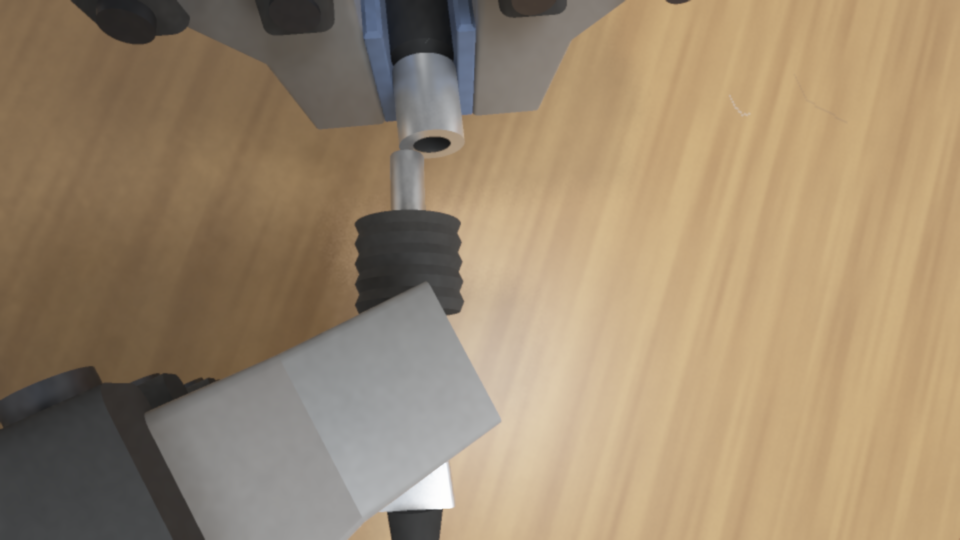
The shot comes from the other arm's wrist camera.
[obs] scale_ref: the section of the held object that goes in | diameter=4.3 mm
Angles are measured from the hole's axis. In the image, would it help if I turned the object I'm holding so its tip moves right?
No
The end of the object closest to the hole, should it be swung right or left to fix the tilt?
It should be swung left.
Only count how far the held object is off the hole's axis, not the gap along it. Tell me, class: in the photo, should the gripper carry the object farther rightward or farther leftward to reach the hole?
It should carry it farther rightward.
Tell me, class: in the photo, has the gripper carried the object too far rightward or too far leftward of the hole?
It has carried it too far leftward.
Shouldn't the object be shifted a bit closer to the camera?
Yes
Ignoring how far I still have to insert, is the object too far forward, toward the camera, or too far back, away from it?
It's too far back.
